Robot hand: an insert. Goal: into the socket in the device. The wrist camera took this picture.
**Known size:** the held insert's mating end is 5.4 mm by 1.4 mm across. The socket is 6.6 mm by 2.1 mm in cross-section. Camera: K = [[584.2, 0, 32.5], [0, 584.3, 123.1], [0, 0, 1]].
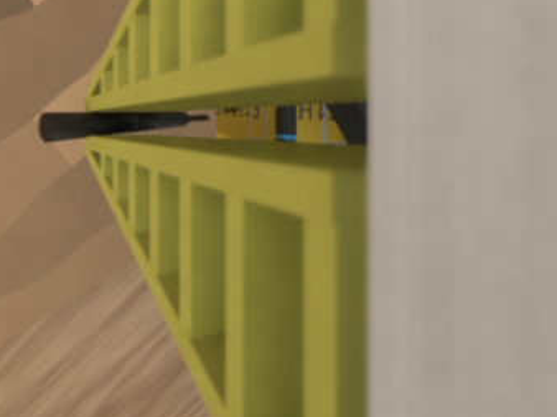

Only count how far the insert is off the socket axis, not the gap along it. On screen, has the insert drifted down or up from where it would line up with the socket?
Down
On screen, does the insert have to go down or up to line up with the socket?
Up
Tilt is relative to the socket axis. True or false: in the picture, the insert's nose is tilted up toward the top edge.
True
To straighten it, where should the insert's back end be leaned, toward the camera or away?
It should be leaned away from the camera.
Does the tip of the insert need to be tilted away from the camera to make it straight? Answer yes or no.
no
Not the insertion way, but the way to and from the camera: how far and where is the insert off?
2.6 mm too far from the camera
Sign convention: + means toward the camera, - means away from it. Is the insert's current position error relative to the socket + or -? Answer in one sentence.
The error is -.
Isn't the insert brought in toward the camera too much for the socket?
No
